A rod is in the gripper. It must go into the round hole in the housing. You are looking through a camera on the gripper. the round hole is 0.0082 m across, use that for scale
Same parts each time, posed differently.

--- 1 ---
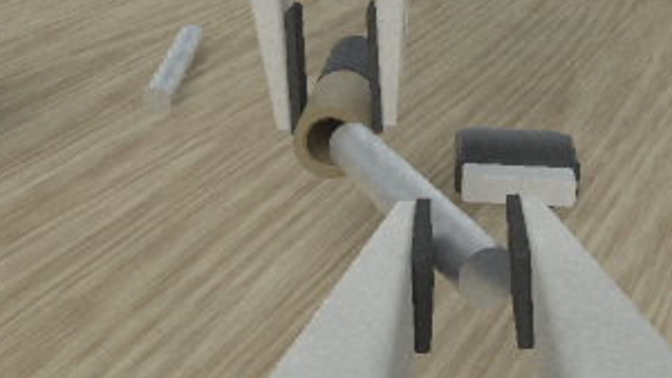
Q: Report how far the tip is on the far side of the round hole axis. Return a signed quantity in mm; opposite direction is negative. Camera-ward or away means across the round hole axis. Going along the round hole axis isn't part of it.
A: -1.2

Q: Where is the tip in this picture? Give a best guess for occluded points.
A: (351, 145)

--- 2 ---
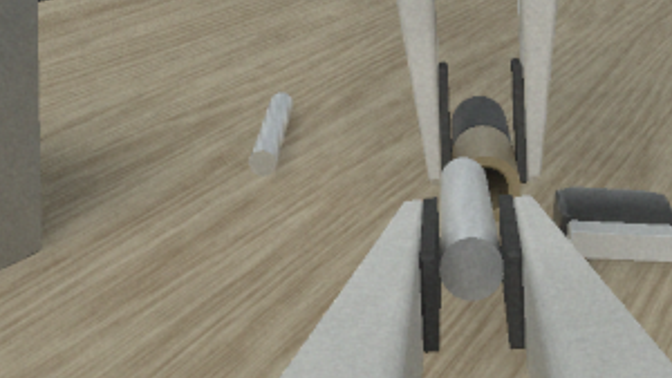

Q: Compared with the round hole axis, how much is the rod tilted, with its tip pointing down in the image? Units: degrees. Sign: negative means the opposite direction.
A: 4

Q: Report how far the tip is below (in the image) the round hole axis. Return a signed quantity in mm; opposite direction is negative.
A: -5.1

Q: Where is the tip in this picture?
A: (463, 180)

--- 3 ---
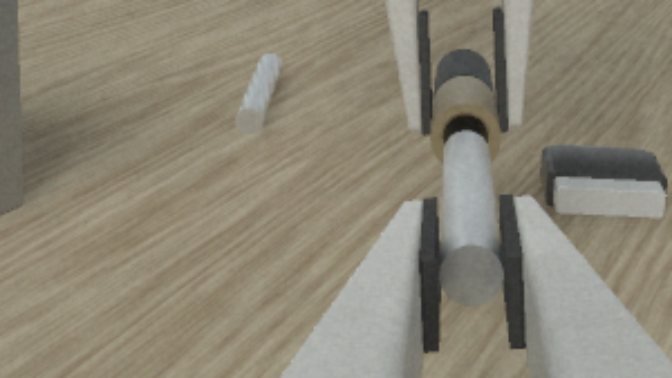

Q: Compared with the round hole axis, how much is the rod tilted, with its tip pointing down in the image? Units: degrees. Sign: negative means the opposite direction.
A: 0

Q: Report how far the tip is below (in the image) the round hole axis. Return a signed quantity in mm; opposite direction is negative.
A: 0.0

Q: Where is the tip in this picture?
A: (466, 153)
